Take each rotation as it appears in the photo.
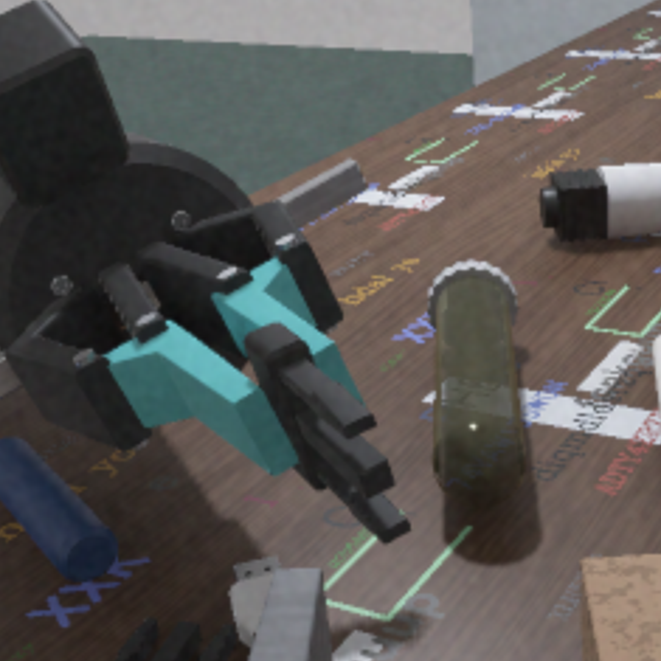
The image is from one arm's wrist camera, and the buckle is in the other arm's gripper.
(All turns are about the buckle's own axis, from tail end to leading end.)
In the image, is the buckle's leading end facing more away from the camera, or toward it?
toward

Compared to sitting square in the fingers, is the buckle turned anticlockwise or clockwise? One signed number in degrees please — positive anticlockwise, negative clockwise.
-6
